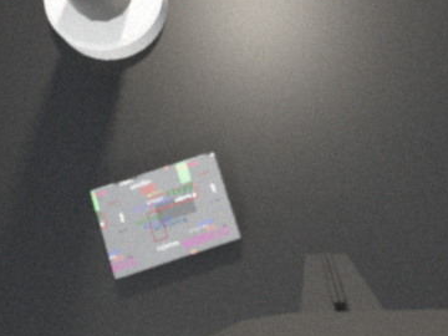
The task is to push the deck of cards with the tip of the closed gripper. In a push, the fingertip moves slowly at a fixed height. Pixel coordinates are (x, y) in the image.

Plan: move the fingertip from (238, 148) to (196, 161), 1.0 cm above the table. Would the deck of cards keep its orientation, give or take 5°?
No

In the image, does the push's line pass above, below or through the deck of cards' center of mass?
Above it

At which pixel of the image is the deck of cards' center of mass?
(167, 214)

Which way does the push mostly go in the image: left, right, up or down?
left
